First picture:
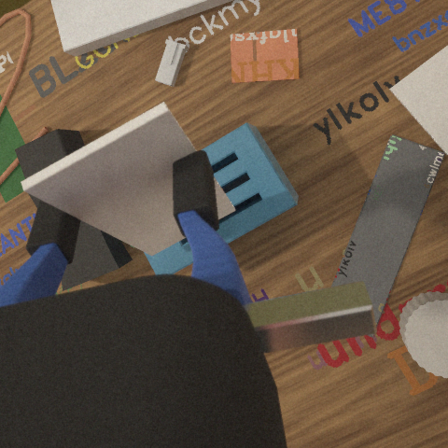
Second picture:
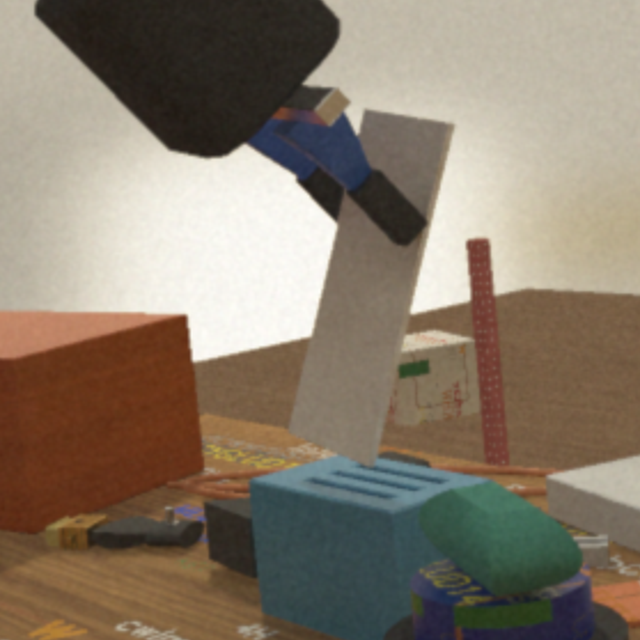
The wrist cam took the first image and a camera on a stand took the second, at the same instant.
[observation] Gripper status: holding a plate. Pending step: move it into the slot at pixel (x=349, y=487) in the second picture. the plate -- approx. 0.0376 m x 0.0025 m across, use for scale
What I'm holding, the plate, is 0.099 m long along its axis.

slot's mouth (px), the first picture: (219, 219)
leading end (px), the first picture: (192, 230)
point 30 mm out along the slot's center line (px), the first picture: (206, 230)
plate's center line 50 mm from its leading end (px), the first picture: (155, 199)
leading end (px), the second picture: (329, 449)
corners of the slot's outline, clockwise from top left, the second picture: (303, 480), (312, 477), (397, 495), (389, 498)
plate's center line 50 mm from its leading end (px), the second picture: (369, 280)
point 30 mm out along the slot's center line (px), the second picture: (339, 383)
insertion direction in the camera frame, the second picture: [0.10, 0.99, 0.10]
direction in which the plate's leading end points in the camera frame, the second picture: [-0.23, 0.97, 0.03]
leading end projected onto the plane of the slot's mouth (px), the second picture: (332, 481)
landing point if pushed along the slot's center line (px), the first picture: (197, 227)
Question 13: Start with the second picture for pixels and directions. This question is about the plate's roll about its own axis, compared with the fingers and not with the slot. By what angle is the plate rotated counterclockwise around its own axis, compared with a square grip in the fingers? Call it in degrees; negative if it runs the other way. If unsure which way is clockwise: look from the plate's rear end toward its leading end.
+15.8
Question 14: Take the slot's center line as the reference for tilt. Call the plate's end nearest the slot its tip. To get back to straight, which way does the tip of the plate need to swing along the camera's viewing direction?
Away from the camera
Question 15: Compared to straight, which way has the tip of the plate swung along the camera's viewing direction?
Toward the camera
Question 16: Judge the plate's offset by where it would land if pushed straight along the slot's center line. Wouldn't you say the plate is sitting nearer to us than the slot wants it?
No
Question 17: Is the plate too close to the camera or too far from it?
Too far
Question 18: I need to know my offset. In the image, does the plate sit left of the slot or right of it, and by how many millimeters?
Left of it, 4.5 mm
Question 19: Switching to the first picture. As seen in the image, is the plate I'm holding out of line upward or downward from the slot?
downward
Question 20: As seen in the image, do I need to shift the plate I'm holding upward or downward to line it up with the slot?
upward
